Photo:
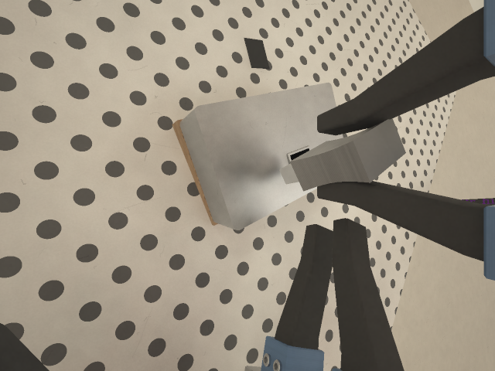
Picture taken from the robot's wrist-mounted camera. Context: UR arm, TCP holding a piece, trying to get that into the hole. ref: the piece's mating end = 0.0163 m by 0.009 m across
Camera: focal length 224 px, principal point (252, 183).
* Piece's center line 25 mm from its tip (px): (325, 162)
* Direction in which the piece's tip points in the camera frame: [-0.48, 0.12, 0.87]
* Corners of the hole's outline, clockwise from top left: (289, 155), (309, 147), (312, 162), (294, 171)
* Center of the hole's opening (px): (301, 159)

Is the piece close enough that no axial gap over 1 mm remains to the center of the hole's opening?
No

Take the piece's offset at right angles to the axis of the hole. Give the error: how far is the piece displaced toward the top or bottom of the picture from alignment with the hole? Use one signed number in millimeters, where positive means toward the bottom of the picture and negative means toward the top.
+6.5 mm

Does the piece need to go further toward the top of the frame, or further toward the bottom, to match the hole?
Further toward the top

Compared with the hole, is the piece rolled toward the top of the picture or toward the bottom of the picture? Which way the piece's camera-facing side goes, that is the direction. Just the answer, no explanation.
Down

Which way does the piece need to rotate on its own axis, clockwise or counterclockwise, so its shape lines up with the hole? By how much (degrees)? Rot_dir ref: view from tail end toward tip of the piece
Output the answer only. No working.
6 degrees clockwise

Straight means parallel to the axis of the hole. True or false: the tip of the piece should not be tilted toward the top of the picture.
False

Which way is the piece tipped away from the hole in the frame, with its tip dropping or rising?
dropping
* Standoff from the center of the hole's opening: 7.2 mm

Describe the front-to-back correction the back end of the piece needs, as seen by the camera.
Leaning away from the camera

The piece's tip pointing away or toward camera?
away
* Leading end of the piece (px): (291, 171)

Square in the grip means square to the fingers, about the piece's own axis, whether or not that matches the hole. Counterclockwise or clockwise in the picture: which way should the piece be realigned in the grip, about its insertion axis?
clockwise

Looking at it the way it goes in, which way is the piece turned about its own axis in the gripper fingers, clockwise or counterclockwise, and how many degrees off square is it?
26° counterclockwise

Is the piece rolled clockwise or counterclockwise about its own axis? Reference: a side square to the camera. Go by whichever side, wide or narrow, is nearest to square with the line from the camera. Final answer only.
Counterclockwise
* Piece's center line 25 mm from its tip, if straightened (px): (327, 168)

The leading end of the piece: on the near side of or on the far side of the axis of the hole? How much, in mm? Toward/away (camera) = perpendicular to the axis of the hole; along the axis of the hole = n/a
15.8 mm to the near side

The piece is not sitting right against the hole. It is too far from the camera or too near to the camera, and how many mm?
Too near to the camera, by 15.8 mm.
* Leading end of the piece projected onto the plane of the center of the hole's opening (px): (283, 171)
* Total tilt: 8 degrees
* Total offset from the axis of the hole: 17.1 mm
